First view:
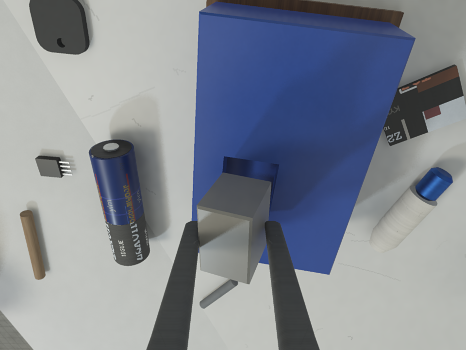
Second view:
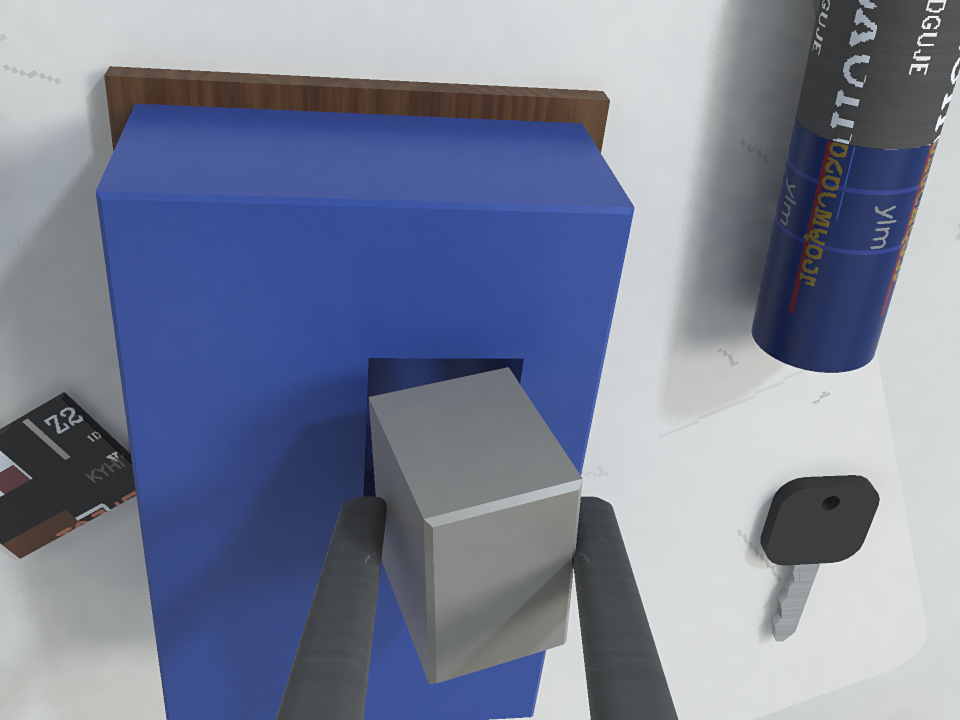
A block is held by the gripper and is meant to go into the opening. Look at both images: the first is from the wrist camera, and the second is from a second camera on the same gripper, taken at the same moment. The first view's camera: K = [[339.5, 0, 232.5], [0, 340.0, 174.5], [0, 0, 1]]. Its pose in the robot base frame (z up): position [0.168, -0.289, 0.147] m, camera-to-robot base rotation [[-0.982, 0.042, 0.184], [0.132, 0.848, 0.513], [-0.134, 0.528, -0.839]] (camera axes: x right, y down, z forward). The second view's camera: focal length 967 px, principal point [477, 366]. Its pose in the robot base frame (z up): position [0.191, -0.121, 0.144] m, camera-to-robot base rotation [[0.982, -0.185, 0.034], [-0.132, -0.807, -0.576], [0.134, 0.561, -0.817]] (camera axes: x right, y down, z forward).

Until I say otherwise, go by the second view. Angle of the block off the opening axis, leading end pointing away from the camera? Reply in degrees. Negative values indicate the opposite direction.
-3
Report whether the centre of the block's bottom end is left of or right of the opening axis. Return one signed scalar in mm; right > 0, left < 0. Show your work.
Leading end at [439, 462], opening at [438, 448]
Gap along the axis ≈ 6.1 mm
Pushed straight in, it lands at [435, 435]
Its miss has a component of 1.4 px left
Scale that way ≈ 6.93 px/mm
Offset = 1.4 / 6.93 = 0.2 mm
Answer: -0.2
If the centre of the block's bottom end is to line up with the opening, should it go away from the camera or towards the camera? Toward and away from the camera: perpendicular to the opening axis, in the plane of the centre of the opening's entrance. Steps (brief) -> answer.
The second view: leading end at [439, 462], opening at [438, 448]
The first view: leading end at [246, 208], opening at [246, 193]
Let g be the gap along the axis, d the offset away from the second view's camera, and s the offset to the right in the second view
s ≈ -0.2 mm
In the second view it looks 1.9 mm out along the axis: 0.64 g + 0.77 d = 1.9
In the first view it looks 5.6 mm out along the axis: 0.58 g - 0.79 d + 0.18 s = 5.6
Solving: g = 6.1 mm, d = -2.6 mm
Answer: away
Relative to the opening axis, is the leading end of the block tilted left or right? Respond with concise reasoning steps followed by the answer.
Leading end at [439, 462]
20 mm back along its center line: [491, 565]
If it were straight, that would be at [456, 568]
The difference has a component of 34.9 px right
At about 8.18 px/mm, that's 34.9 / 8.18 = 4.3 mm
Its tail end leans asin(4.3 / 20) = 12° that way, so its leading end points left
Answer: left
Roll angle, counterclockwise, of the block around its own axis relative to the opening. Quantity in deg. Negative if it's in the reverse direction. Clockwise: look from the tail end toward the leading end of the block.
5
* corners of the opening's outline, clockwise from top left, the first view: [223, 156], [279, 164], [267, 227], [218, 219]
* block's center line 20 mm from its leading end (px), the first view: [227, 239]
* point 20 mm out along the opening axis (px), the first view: [241, 226]
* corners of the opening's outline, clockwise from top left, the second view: [368, 358], [523, 358], [499, 526], [362, 530]
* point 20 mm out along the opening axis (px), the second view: [454, 546]
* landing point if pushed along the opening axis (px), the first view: [247, 198]
